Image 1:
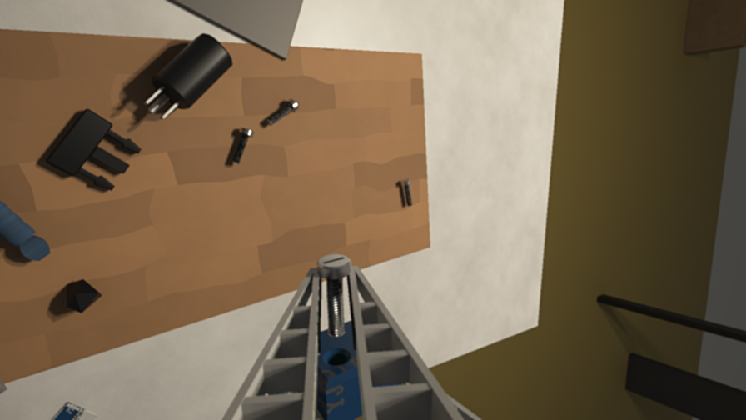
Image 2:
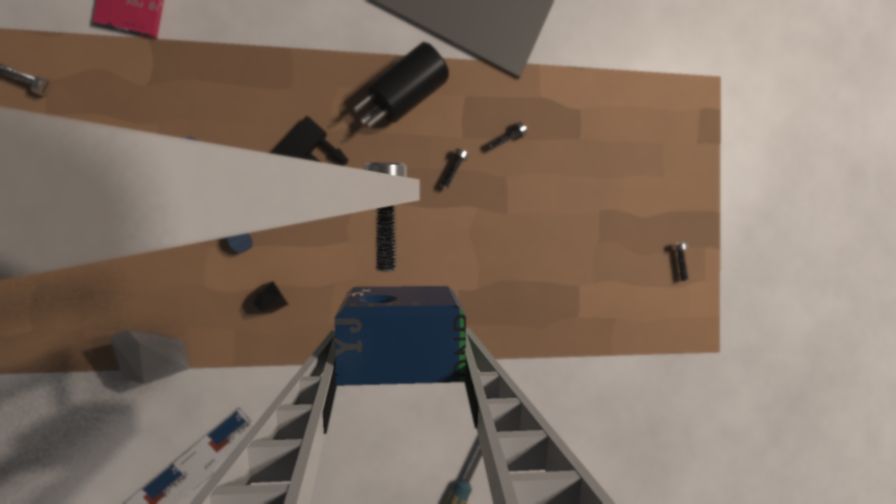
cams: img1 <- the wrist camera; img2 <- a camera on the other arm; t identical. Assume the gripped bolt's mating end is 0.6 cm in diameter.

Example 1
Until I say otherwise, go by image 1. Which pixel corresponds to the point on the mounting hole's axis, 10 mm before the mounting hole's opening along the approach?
(336, 332)
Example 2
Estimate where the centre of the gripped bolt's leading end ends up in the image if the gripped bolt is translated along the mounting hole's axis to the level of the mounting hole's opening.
(337, 349)
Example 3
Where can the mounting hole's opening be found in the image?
(336, 356)
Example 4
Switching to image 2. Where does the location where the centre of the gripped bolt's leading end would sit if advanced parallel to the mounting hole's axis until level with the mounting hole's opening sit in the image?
(386, 296)
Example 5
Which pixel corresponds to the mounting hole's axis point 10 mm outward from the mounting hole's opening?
(378, 261)
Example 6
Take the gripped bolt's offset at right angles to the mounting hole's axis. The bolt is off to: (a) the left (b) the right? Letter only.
b
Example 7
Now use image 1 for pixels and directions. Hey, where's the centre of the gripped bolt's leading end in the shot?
(336, 332)
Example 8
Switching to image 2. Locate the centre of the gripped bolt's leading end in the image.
(386, 269)
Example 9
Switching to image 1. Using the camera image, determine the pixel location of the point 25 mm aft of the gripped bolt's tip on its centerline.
(334, 268)
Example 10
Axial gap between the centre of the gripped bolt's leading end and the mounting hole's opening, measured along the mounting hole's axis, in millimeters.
7.2 mm
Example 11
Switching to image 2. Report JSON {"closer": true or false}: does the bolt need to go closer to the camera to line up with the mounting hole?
{"closer": true}
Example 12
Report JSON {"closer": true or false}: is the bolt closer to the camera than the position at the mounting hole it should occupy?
{"closer": false}
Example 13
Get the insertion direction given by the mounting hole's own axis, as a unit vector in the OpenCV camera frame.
[-0.01, 0.99, 0.12]
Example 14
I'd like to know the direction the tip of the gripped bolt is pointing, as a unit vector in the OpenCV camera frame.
[-0.01, 0.99, 0.12]
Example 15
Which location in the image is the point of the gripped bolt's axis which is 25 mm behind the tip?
(385, 175)
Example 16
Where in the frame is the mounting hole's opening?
(378, 298)
